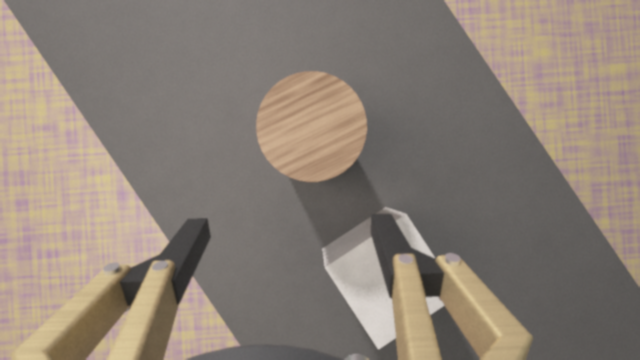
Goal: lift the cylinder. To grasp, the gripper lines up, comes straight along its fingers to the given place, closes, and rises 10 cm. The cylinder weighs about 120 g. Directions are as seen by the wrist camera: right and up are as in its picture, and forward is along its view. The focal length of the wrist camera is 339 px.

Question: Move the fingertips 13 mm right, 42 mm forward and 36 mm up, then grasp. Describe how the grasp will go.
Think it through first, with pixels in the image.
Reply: Open fingertips: (258, 150) and (382, 147)
Their height above the table: 74 mm
Way in: clear.
The fingers overlap it by 28 mm from their tips.
Width at the pads: 50 mm
Once gripped, the pads press on it about 10° from head-on.
Weight: about 120 g
Center of mass: (312, 139)
The pads can hold that.
Answer: It's held firmly, and lifts cleanly.
